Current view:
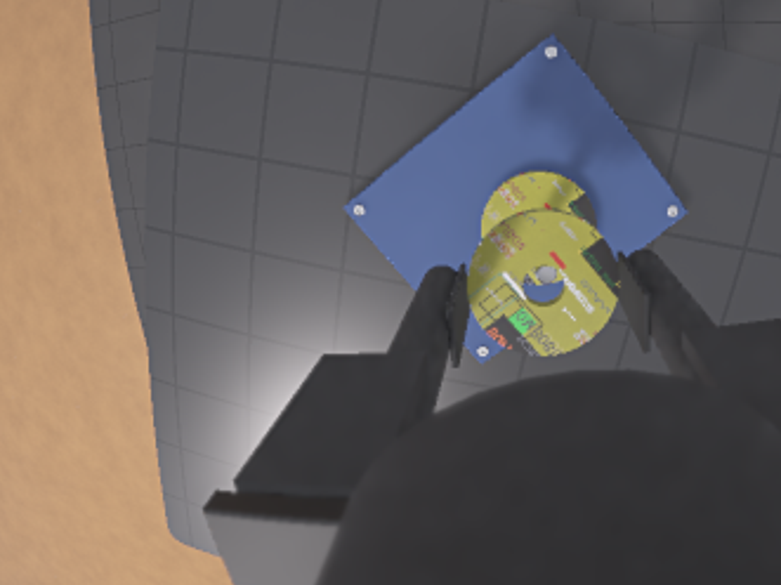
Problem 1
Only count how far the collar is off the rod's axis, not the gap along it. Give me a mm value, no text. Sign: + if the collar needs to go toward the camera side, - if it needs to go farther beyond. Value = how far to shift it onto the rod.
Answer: 1.3
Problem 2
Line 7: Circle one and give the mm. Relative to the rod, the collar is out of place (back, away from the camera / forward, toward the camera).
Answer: Back, away from the camera, 1.3 mm
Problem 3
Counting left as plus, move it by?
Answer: -1.6 mm
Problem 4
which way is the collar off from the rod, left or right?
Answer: left
